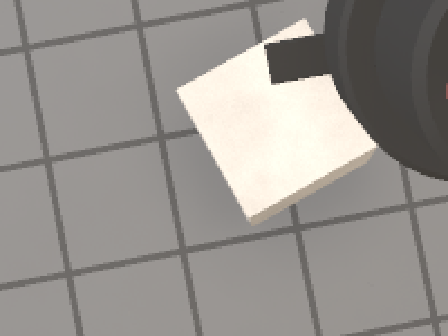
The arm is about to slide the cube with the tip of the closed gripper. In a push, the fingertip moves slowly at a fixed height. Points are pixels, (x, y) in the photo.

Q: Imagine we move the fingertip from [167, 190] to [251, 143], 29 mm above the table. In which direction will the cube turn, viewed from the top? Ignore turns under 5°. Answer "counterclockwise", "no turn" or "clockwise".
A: no turn

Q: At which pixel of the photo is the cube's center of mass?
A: [277, 128]

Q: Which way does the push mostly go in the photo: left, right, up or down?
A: right
